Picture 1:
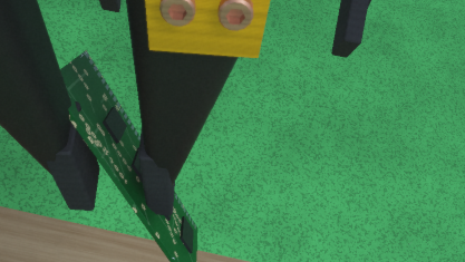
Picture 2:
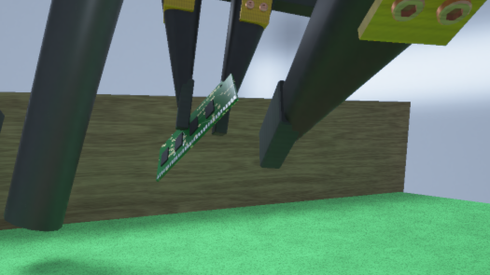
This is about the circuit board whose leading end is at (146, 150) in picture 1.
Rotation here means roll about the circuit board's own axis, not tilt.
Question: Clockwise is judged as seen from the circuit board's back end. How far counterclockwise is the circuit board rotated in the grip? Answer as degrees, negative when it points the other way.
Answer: 32

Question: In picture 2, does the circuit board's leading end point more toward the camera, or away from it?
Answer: Toward

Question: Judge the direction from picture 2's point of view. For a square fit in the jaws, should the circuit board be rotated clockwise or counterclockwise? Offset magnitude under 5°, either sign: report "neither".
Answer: Counterclockwise
